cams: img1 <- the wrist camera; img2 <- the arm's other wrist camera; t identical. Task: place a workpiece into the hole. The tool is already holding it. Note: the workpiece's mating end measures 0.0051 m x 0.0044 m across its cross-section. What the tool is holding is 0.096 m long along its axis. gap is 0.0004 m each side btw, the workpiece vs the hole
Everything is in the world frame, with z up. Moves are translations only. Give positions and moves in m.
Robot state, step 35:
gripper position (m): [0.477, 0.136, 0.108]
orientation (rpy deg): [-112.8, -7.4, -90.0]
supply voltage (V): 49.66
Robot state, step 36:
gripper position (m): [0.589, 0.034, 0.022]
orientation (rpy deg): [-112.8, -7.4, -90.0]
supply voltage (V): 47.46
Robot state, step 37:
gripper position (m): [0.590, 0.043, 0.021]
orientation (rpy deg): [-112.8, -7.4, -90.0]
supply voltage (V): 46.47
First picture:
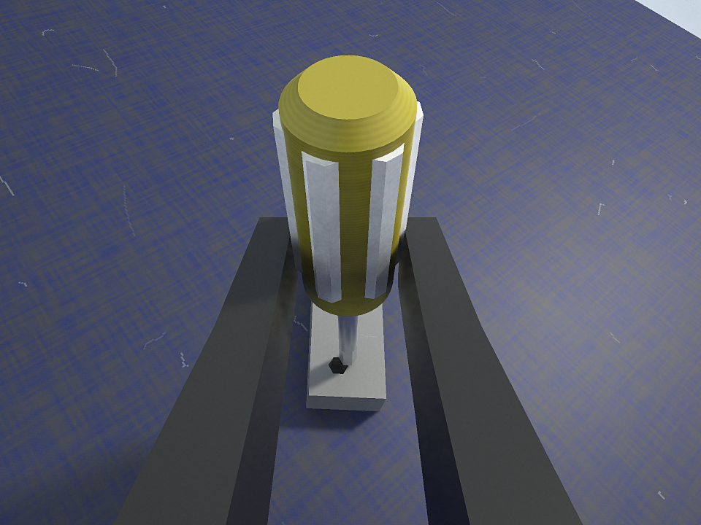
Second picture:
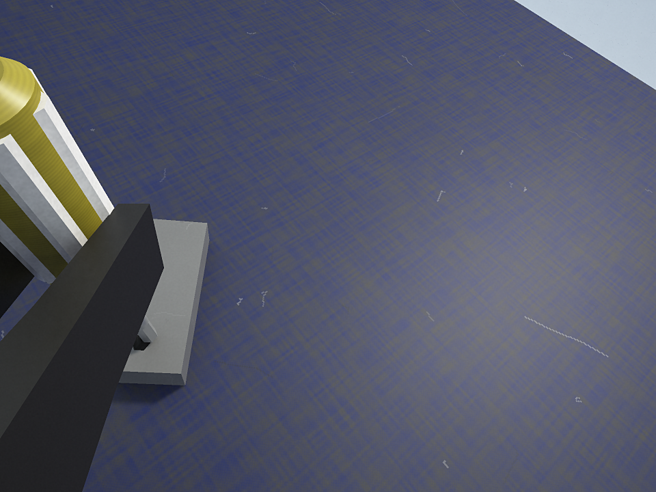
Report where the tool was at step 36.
[0.589, 0.034, 0.022]
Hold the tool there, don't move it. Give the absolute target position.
[0.590, 0.043, 0.021]
